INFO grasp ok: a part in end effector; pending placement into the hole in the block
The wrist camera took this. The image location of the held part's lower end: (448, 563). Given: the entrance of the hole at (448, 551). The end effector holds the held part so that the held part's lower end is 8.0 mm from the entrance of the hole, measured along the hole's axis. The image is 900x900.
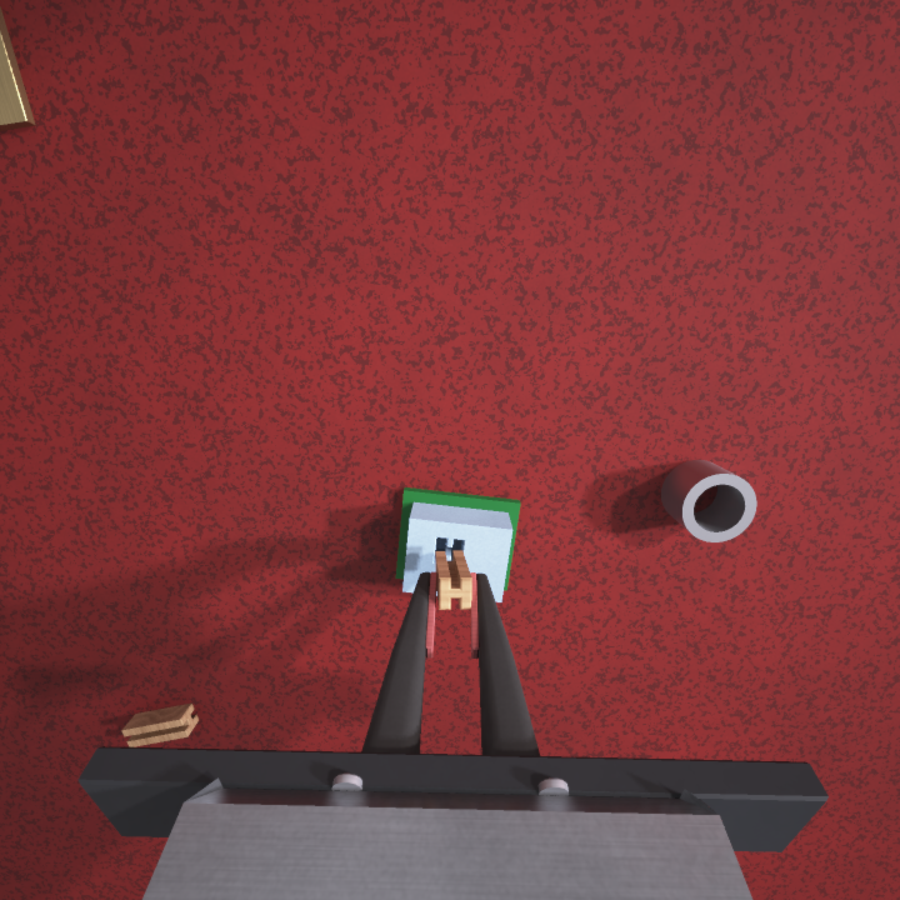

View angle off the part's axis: 18°
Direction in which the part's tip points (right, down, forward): [-0.07, -0.07, 1.00]
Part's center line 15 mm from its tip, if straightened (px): (447, 590)

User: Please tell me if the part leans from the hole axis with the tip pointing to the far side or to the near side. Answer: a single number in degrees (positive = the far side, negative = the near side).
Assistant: 10

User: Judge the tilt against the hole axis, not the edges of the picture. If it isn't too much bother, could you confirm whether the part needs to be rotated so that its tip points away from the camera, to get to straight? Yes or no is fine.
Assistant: No

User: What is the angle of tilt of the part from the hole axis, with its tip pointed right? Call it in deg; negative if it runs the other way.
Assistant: -4
